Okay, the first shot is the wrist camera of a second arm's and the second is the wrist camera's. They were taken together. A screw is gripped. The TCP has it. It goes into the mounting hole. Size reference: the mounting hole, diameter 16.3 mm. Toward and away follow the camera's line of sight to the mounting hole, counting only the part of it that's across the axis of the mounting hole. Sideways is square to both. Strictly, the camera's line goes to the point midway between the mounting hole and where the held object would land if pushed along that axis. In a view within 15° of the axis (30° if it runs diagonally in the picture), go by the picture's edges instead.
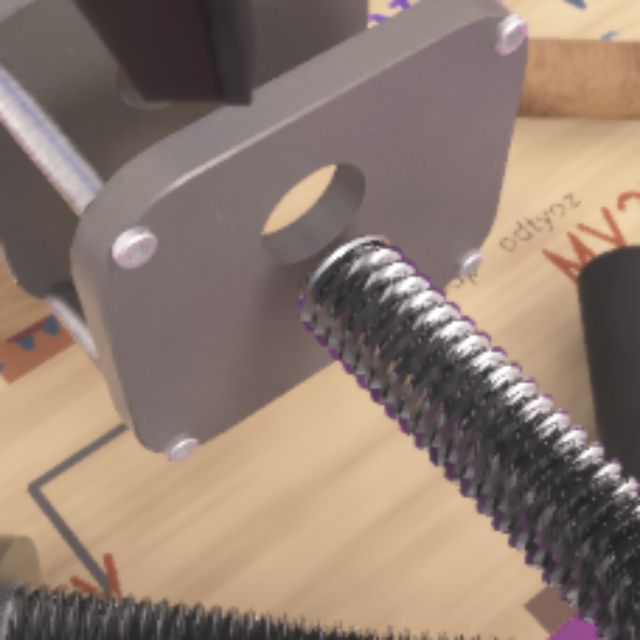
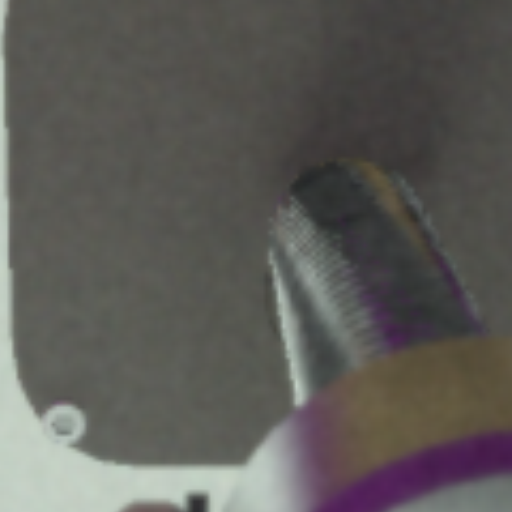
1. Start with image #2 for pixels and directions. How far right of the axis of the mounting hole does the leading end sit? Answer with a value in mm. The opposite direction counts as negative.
-0.3
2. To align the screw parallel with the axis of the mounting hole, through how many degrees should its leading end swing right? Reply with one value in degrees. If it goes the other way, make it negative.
0
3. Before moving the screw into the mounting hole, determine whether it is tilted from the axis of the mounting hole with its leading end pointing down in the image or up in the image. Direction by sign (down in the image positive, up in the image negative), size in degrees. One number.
-4
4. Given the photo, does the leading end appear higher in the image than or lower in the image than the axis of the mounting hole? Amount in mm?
higher, 7.6 mm
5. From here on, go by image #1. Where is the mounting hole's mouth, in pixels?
(314, 215)
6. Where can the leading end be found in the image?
(342, 278)
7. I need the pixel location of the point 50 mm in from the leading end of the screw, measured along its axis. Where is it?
(614, 556)
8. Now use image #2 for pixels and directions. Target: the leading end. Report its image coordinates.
(345, 231)
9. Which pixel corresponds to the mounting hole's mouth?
(340, 293)
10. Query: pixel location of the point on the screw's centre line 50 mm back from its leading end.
(402, 392)
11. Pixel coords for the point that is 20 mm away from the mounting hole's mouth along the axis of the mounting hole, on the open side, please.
(359, 337)
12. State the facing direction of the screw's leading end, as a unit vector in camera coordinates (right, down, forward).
[0.00, -0.38, 0.93]
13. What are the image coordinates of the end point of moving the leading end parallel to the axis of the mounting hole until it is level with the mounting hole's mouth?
(340, 222)
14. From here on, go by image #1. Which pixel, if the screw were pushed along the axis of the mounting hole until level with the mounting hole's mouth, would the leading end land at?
(316, 250)
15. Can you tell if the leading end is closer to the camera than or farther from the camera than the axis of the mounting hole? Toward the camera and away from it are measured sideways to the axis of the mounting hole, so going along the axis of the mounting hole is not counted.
farther
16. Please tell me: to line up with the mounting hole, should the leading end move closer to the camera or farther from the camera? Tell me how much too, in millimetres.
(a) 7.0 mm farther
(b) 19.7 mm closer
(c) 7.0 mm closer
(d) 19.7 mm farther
c
